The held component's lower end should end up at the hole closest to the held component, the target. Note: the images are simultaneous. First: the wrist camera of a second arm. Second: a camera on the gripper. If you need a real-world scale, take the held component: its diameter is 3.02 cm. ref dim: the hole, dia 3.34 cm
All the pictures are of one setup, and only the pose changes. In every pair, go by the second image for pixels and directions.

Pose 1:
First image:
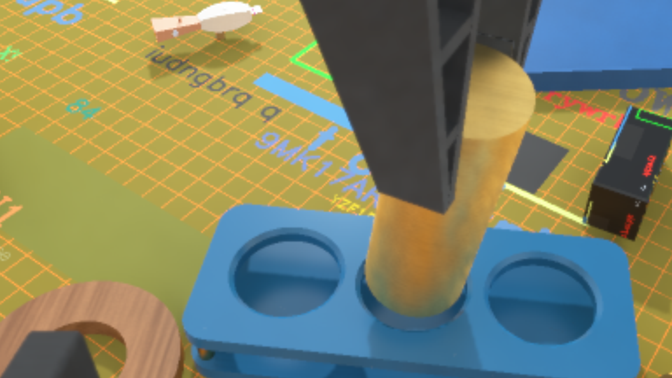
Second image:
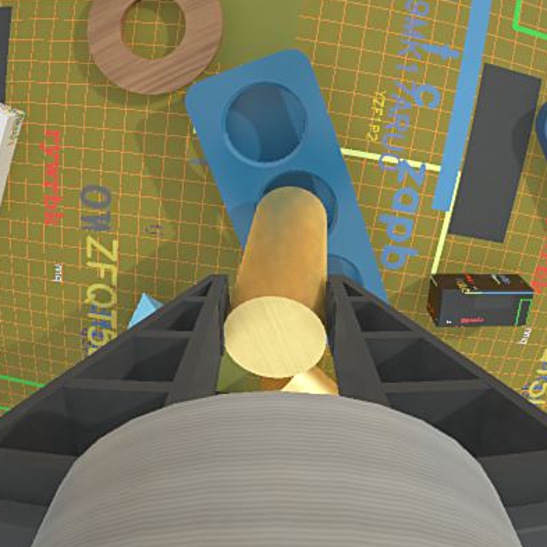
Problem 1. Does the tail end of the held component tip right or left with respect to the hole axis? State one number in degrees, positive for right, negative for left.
-4.3

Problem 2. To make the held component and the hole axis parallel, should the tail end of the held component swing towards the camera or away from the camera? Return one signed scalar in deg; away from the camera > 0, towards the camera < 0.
-9.4

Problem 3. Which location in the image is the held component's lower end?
(290, 220)

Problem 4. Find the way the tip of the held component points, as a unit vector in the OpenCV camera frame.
[0.07, -0.53, 0.84]

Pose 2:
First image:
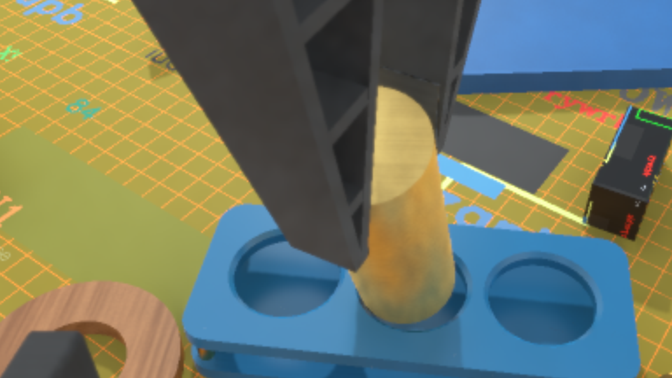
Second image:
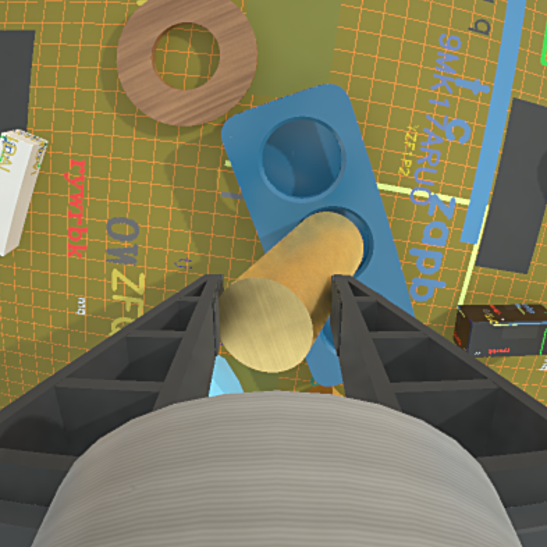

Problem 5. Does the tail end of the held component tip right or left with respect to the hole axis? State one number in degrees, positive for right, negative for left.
-18.3

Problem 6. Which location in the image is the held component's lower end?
(328, 246)

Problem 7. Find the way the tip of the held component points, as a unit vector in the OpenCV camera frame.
[0.32, -0.35, 0.88]
